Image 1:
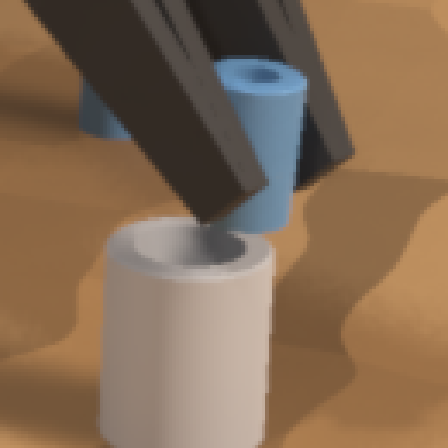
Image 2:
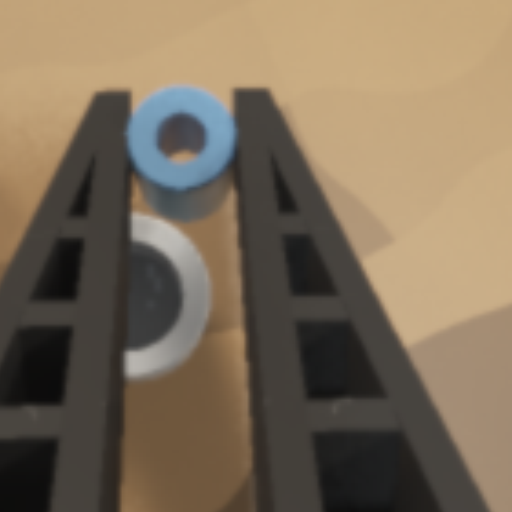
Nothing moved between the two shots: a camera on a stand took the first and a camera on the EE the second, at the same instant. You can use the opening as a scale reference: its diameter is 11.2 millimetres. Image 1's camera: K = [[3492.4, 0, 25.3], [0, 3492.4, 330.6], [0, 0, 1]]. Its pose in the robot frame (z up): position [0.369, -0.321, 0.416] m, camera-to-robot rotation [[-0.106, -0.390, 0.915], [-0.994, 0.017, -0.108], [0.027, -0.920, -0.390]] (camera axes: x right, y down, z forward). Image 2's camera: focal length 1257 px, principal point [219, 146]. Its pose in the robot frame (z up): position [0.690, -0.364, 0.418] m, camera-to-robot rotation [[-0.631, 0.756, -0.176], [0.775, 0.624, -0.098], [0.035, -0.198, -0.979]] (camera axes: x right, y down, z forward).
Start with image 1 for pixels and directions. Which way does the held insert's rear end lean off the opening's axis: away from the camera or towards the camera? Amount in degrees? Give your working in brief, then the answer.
If it were straight, the held insert would be seen about 69° from end-on
It's seen about 69° from end-on
Its rear end leans 69 - 69 = 0°
=> 0°
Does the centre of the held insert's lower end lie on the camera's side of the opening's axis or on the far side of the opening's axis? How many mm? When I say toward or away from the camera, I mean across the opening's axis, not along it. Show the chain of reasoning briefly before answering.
Bottom at [239, 214], opening at [190, 245]
Gap along the axis ≈ 7.8 mm
Pushed straight in, it lands at [235, 291]
Its miss has a component of 43.7 px towards the camera
Scale that way ≈ 3.84 px/mm
Offset = 43.7 / 3.84 = 11.4 mm
=> 11.4 mm to the camera's side
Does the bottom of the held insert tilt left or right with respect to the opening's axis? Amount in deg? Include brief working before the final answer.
Bottom at [239, 214]
10 mm back along its center line: [251, 115]
If it were straight, that would be at [245, 114]
The difference has a component of 6.6 px right
At about 10.76 px/mm, that's 6.6 / 10.76 = 0.6 mm
Its rear end leans asin(0.6 / 10) = 3° that way, so its bottom points left
=> 3° left
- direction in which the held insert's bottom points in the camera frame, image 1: [-0.09, 0.91, 0.40]
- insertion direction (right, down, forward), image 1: [-0.03, 0.92, 0.39]
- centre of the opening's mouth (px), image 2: [128, 295]
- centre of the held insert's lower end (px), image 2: [185, 174]
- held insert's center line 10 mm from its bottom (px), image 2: [182, 148]
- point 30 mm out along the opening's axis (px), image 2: [114, 263]
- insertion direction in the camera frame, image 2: [-0.04, 0.20, 0.98]
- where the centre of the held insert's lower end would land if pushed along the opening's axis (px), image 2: [184, 188]
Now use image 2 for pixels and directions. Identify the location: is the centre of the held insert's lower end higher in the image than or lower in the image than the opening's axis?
higher
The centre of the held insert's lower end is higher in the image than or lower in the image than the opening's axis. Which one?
higher
